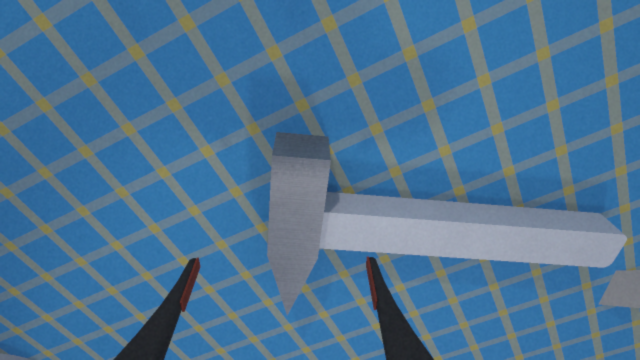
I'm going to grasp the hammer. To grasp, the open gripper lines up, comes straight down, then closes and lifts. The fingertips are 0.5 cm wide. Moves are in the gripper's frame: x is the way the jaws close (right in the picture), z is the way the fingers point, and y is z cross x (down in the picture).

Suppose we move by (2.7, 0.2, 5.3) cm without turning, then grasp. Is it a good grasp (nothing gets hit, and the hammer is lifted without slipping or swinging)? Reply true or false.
false

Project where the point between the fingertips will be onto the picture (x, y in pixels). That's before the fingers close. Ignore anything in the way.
(345, 190)

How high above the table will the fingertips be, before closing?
1.0 cm
